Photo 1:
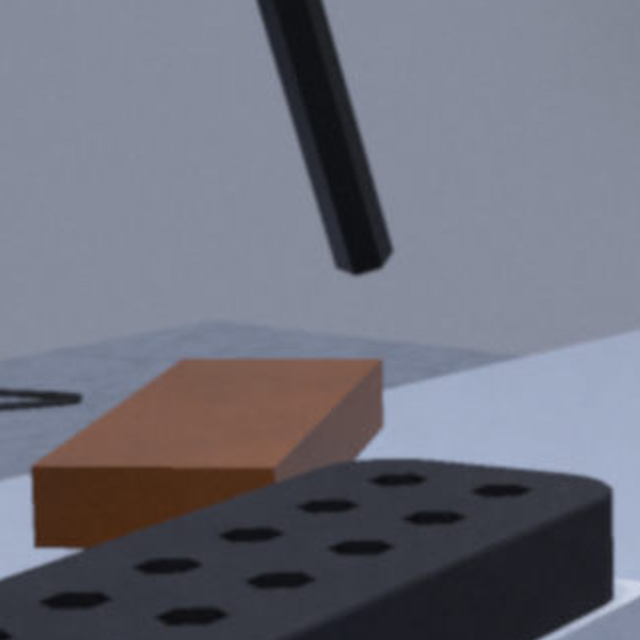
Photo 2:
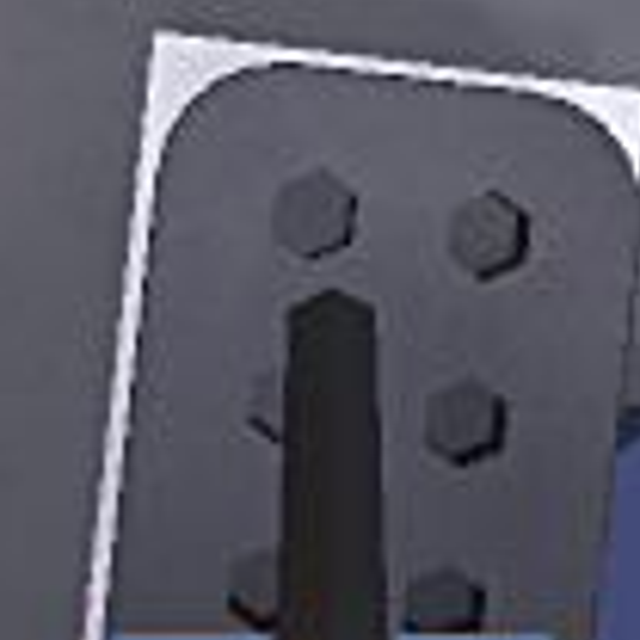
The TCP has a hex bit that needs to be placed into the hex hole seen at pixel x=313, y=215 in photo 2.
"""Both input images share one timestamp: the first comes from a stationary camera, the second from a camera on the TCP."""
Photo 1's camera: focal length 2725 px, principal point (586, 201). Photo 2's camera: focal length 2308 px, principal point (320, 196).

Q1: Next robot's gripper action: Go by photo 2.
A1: Swing the hex bit's tail end 3.1° to the right and 23.9° toward the top of the picture, pivoting on its tip. Twist it 7.6° clockwise, as seen from its tail end. Move the hex bit 7.9 mm toward the top of the picture. Then slide it straight in.
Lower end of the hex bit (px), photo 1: (365, 262)
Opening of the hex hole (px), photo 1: (398, 480)
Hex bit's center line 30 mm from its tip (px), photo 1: (307, 63)
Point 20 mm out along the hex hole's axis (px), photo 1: (394, 335)
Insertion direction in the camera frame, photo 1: [0.01, 0.99, 0.11]
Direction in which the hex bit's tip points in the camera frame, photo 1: [0.21, 0.86, 0.46]
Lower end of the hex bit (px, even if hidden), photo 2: (331, 328)
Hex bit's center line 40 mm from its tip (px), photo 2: (332, 631)
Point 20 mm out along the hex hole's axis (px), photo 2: (326, 222)
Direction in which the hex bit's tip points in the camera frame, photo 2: [0.00, -0.43, 0.90]
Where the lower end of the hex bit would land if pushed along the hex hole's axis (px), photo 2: (311, 301)
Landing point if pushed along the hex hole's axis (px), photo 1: (371, 492)
